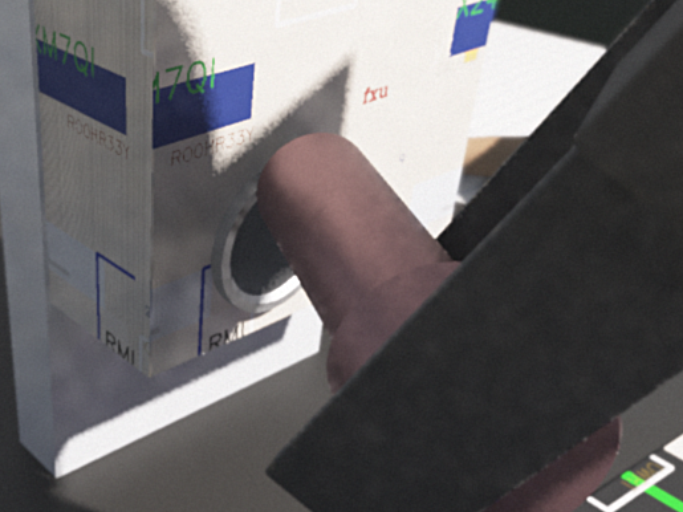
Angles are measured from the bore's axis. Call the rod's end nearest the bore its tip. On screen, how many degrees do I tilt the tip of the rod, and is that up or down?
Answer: 16°, down

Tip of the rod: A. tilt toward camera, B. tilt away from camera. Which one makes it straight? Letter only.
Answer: A

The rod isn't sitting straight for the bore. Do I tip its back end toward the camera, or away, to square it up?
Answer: Away

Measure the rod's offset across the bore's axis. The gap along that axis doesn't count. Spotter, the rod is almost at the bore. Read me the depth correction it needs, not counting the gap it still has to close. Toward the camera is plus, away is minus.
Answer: -7.0 mm

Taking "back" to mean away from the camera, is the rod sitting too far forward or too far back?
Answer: too far forward

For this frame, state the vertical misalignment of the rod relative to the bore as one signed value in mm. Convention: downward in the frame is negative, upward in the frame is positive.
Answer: +11.1 mm
